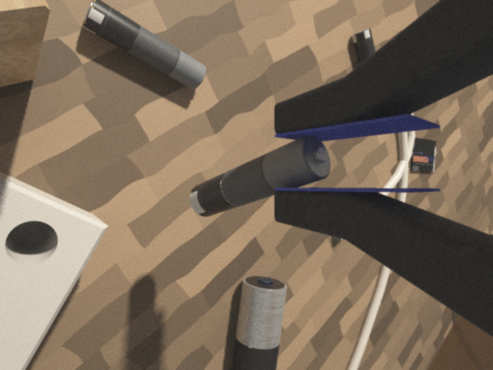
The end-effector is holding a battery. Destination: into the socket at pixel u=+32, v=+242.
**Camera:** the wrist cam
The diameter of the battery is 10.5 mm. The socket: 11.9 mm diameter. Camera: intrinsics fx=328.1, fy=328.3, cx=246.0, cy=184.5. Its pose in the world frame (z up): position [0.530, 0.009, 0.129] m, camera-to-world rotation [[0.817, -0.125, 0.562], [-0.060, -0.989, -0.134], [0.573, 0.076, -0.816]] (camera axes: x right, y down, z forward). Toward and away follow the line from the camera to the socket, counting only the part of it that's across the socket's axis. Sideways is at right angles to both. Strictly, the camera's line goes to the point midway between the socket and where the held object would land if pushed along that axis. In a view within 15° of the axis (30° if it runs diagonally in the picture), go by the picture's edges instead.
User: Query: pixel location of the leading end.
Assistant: (203, 200)
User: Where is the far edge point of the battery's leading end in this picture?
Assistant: (215, 208)
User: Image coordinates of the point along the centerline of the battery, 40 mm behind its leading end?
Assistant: (303, 161)
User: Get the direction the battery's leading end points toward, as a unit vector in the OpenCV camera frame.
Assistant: [-0.67, 0.26, 0.70]
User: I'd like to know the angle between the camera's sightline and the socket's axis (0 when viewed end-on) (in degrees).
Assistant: 13°
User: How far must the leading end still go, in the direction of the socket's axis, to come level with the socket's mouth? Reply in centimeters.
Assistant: Can't tell exactly when looking along the axis: about 0.50 to 1.70 cm. A look from the side would settle it.
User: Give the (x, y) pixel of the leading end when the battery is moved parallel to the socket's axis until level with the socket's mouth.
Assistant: (187, 196)
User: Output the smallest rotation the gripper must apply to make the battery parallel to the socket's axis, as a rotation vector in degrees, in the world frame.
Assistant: [18, -11, 0]
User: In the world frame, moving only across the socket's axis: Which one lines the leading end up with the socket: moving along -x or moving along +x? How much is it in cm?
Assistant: -x, 4.56 cm
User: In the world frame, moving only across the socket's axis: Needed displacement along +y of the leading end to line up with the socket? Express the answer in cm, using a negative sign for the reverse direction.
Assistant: -0.58
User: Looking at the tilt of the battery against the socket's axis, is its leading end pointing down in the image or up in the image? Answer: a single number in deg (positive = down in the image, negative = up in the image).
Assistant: 21
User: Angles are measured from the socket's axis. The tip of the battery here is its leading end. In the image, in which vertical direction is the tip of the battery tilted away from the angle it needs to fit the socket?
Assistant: Down
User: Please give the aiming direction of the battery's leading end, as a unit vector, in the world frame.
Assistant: [-0.18, -0.31, -0.93]
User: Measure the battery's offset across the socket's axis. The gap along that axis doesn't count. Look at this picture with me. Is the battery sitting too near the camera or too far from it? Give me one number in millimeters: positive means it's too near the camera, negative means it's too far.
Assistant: -30.3 mm
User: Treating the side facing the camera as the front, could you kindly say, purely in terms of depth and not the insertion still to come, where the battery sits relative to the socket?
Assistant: Behind it
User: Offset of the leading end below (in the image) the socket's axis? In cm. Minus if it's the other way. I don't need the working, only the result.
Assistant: -3.46
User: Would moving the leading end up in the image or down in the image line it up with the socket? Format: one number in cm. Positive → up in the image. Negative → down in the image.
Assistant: -3.46
